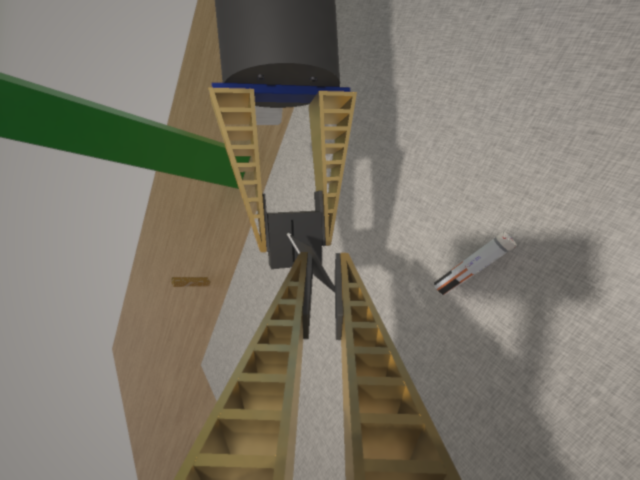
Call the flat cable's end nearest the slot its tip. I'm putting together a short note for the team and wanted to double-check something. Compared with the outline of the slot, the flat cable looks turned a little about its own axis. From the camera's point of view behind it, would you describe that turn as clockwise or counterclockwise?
Counterclockwise
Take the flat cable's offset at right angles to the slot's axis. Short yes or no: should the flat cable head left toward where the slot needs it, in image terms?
No
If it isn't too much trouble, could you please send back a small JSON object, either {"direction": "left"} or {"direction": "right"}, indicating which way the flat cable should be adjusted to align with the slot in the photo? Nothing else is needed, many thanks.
{"direction": "right"}
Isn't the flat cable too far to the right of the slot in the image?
No
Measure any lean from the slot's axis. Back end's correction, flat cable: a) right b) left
b
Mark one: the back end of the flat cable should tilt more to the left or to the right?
left
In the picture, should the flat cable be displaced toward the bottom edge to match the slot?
No
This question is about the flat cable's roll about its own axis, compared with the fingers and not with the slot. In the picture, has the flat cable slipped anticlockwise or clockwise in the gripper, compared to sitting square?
anticlockwise
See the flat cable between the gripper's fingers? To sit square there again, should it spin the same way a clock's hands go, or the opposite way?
It should spin the same way as a clock's hands, by 31.2°.
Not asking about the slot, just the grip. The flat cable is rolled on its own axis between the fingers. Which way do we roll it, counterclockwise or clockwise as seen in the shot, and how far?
Clockwise, 31.2°
